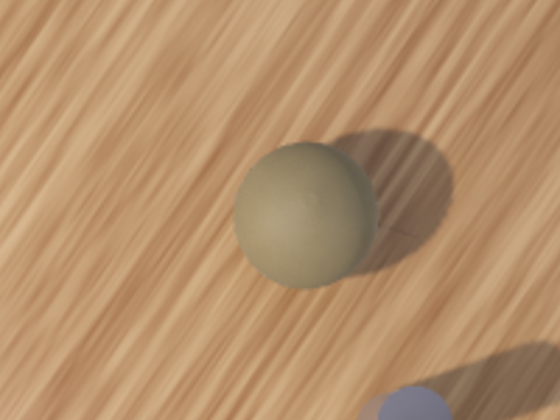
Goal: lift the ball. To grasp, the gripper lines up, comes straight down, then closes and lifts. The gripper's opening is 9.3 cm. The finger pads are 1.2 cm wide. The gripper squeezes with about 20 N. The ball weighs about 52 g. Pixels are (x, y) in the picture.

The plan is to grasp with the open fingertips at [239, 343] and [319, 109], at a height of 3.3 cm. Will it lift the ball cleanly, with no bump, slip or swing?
Yes.
